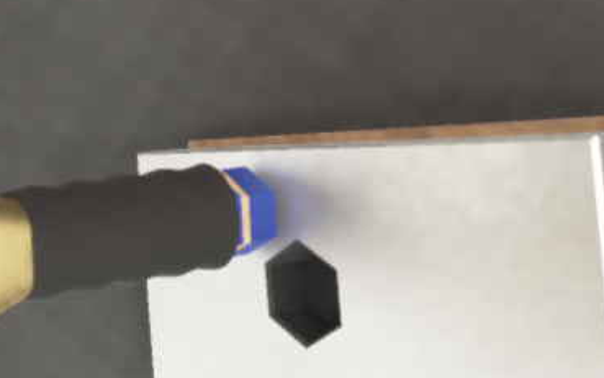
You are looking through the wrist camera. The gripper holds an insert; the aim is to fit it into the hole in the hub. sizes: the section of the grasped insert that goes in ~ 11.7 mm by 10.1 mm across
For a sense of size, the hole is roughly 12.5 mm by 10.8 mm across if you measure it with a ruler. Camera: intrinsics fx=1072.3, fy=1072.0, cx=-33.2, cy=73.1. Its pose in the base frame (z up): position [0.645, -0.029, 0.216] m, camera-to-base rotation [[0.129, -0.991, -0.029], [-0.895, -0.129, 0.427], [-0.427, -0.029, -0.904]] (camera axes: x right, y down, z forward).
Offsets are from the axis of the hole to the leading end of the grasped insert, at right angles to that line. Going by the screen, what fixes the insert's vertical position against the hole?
Bring it lower
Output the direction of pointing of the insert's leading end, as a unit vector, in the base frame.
[0.17, -0.60, -0.78]
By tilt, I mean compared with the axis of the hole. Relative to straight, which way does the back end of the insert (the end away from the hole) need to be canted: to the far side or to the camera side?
Camera side
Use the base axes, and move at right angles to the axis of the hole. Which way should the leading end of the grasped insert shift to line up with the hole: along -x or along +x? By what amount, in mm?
8.9 mm -x
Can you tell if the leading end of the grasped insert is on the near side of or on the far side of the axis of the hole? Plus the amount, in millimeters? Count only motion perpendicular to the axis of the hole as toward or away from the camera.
5.3 mm to the far side
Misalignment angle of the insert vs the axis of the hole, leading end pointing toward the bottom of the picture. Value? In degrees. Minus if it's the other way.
-1
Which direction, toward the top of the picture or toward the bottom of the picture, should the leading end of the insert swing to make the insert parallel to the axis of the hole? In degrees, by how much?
1 degree down
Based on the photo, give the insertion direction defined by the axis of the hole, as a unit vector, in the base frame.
[0.12, -0.55, -0.83]
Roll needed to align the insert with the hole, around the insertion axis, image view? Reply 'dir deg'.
ccw 5
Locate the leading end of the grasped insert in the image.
[250, 209]
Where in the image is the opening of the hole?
[301, 293]
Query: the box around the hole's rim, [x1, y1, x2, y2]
[268, 246, 337, 341]
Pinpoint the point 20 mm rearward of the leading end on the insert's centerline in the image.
[124, 229]
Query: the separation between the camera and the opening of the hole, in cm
14.4 cm
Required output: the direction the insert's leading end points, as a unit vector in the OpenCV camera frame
[0.90, -0.06, 0.44]
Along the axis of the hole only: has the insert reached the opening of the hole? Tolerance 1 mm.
Yes
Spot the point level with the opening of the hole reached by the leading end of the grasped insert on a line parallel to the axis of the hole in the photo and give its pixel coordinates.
[253, 209]
